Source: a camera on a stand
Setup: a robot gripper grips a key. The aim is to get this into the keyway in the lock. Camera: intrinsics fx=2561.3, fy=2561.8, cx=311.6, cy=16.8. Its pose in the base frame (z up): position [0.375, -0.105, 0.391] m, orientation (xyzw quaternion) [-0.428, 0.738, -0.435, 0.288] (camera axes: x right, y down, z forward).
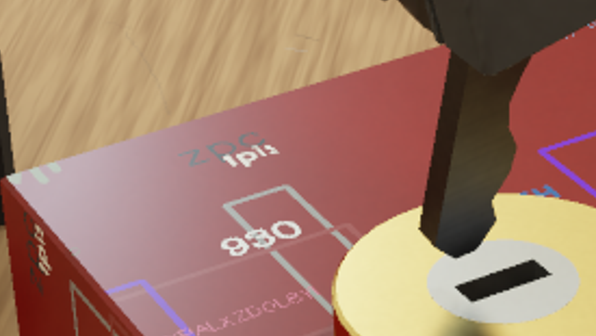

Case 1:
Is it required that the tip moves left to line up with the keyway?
No

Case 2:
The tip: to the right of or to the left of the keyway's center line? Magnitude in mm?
Left, 4.0 mm

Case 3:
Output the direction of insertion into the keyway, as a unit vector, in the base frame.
[0.00, 0.00, -1.00]

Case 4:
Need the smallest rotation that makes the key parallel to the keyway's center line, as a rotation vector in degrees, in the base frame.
[0, 17, 0]

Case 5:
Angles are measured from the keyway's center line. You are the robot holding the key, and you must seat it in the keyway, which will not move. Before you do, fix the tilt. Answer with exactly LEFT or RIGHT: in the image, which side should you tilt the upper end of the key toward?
LEFT

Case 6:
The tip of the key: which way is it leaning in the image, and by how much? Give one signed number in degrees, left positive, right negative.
9.0°

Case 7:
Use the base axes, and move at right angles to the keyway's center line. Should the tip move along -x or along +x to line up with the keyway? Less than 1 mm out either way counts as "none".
-x

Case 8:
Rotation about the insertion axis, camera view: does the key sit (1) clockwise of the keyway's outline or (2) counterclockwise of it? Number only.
2

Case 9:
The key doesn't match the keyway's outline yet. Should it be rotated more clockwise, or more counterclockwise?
It should be rotated more clockwise.

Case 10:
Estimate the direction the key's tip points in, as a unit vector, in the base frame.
[0.30, 0.01, -0.95]

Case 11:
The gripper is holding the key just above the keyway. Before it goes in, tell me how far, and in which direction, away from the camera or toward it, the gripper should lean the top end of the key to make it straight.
14.8 degrees, away from the camera

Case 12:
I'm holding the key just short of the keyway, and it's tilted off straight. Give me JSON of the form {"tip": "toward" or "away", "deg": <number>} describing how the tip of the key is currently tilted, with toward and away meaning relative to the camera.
{"tip": "away", "deg": 14.8}
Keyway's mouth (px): [502, 281]
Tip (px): [457, 245]
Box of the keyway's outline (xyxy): [453, 259, 552, 303]
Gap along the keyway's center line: 3.9 mm
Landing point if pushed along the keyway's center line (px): [459, 281]
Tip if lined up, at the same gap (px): [502, 245]
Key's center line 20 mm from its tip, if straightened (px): [451, 51]
